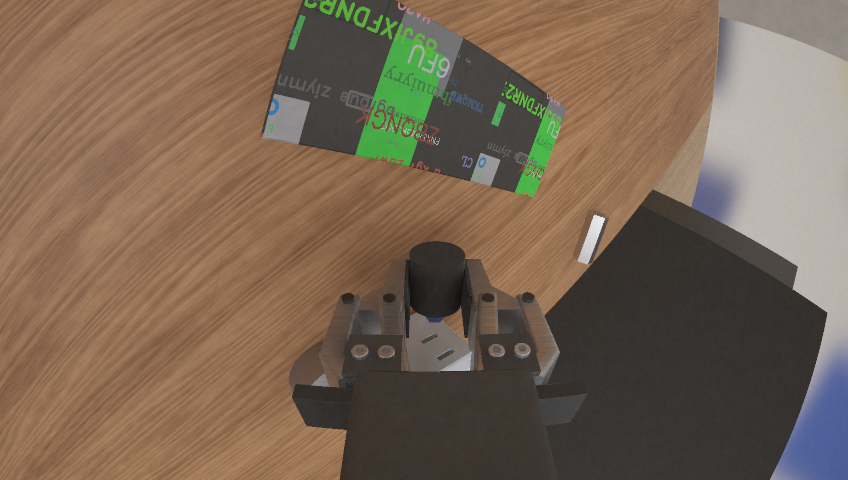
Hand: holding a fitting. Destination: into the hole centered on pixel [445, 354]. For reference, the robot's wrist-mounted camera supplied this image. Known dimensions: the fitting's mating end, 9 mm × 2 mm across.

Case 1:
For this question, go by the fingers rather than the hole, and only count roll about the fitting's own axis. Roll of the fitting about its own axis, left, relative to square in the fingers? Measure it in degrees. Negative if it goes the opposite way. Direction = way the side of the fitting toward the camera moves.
+1
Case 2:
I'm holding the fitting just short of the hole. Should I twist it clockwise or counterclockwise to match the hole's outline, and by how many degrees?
Counterclockwise, 37 degrees.
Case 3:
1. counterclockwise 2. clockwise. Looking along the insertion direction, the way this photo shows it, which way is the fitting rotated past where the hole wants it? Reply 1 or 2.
2
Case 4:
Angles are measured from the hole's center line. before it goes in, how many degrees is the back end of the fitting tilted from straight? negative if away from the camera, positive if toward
-3°
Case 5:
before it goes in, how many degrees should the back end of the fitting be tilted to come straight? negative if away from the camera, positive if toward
+3°
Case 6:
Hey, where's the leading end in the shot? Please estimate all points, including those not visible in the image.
(434,321)
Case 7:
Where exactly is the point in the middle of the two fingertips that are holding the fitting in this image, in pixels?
(435,280)
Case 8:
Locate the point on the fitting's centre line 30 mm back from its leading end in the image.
(436,268)
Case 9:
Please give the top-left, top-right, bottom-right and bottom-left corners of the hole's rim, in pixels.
(436,357), (450,348), (453,351), (439,360)
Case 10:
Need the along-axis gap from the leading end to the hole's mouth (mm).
24 mm
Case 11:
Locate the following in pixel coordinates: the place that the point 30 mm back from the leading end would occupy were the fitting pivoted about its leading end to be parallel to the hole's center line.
(436,270)
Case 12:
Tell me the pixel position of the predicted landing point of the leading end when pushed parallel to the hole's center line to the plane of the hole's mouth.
(433,354)
